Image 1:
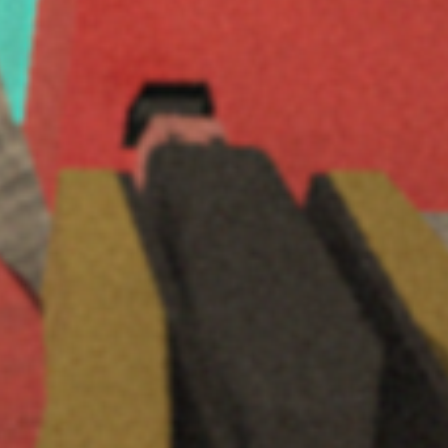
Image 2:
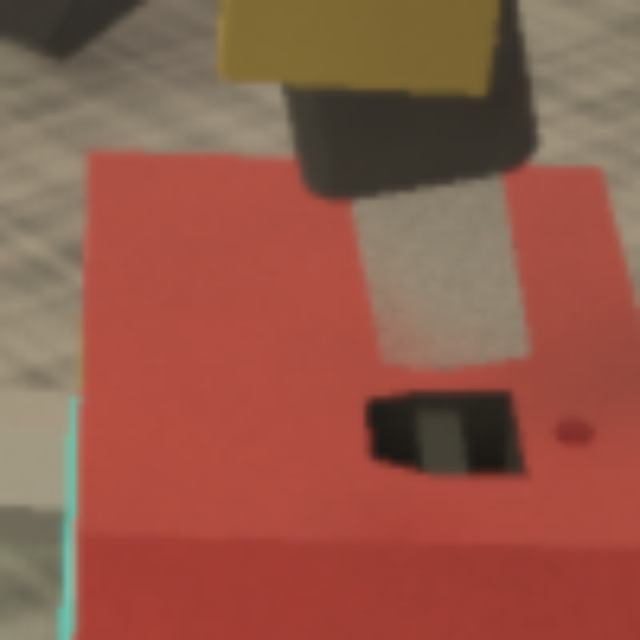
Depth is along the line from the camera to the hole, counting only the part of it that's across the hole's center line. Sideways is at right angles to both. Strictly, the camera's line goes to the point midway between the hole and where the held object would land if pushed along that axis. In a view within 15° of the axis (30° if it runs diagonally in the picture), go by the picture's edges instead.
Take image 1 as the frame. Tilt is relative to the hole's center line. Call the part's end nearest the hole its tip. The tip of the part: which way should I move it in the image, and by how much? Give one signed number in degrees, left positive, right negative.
2°

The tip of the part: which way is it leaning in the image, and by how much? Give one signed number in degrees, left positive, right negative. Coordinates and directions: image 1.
-2°

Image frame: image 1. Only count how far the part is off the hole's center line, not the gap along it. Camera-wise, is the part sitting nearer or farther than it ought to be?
nearer

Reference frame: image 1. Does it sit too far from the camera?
No.

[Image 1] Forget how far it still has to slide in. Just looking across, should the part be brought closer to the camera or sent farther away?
farther away

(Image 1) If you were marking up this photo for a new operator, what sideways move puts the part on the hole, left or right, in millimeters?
Right, 1 mm

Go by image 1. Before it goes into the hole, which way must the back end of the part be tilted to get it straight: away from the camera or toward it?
The back end must be tilted 16° away from the camera.
